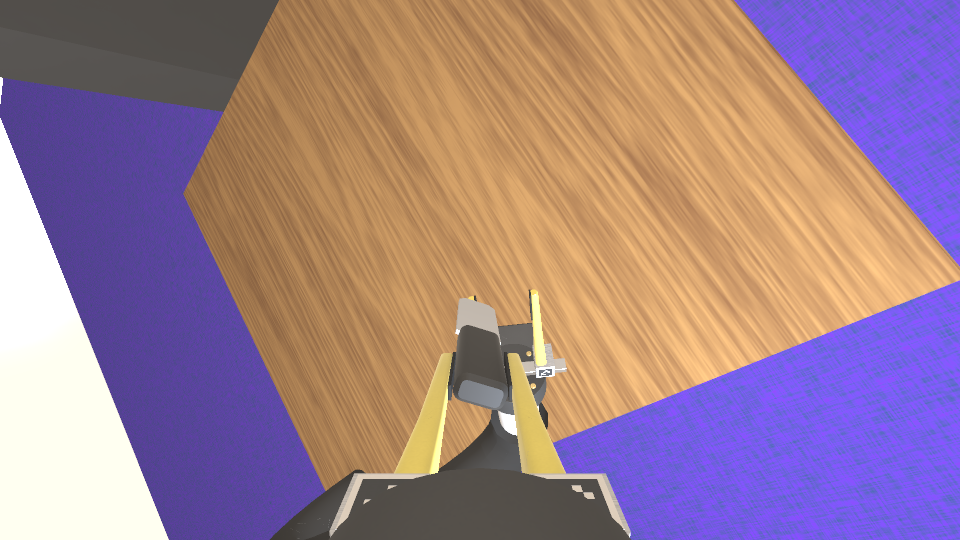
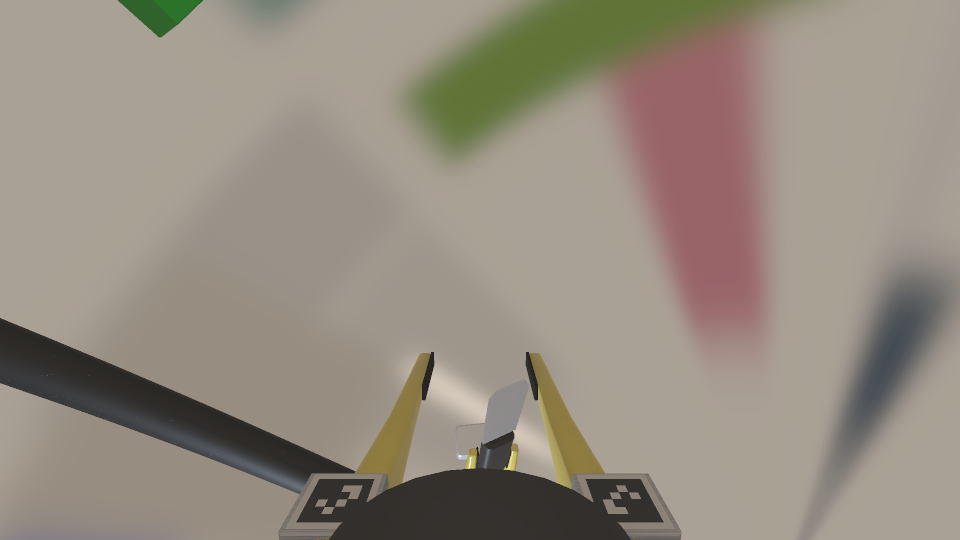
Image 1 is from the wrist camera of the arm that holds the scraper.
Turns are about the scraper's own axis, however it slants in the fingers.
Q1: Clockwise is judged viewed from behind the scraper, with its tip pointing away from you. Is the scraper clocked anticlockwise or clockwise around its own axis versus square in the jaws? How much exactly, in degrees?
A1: 18.3 deg clockwise
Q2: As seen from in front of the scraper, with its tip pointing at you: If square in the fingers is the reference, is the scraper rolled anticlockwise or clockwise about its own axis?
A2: Anticlockwise
